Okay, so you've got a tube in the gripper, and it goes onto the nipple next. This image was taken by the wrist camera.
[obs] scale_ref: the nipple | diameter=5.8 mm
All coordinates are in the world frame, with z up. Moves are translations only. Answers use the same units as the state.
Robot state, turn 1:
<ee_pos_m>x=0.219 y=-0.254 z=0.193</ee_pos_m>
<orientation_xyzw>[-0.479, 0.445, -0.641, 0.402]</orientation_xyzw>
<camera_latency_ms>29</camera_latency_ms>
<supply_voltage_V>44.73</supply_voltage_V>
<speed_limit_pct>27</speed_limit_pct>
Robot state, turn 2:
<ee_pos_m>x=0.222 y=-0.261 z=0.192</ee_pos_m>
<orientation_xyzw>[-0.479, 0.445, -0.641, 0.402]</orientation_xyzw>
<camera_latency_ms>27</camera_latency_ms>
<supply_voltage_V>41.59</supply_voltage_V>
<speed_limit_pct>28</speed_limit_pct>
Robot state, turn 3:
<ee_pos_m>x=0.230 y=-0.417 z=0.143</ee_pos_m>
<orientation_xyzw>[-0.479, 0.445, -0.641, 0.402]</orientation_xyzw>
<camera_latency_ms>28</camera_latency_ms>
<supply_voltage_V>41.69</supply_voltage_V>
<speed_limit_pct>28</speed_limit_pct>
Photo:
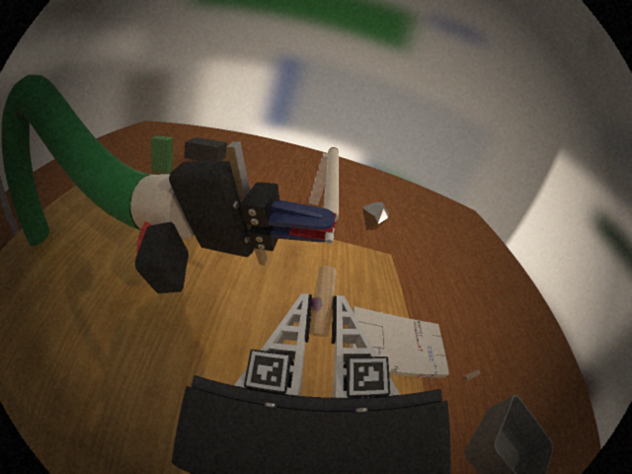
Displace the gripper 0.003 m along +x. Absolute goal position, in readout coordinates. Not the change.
x=0.233 y=-0.417 z=0.143

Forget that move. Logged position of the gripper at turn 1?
x=0.219 y=-0.254 z=0.193

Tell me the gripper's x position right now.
0.230
